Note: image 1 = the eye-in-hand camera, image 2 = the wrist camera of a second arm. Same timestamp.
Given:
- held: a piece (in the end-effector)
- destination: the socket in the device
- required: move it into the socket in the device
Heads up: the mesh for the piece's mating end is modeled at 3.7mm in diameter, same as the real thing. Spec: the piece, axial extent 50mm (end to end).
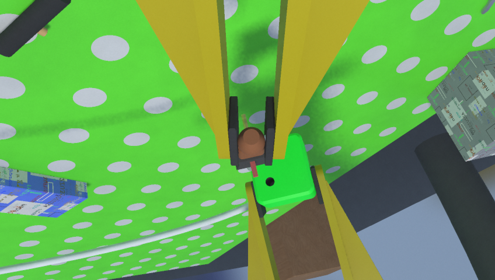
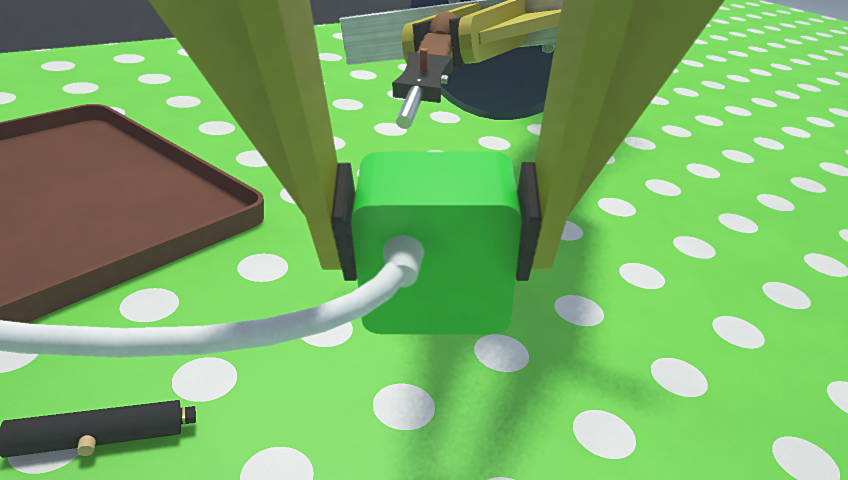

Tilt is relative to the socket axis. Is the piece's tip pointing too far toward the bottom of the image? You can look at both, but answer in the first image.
No

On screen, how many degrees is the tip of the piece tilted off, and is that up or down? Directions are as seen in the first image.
3°, up

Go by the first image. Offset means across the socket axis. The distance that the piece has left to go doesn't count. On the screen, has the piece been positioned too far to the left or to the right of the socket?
It has been positioned too far to the left.

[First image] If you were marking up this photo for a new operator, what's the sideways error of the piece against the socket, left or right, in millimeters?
Left, 2.1 mm

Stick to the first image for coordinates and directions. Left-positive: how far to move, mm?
-2.1 mm

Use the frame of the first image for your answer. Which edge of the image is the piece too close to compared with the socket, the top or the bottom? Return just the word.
top

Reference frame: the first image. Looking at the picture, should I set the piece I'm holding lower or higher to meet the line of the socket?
lower

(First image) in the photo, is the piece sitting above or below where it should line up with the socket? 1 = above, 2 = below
1

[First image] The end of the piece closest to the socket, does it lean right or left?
It leans left.
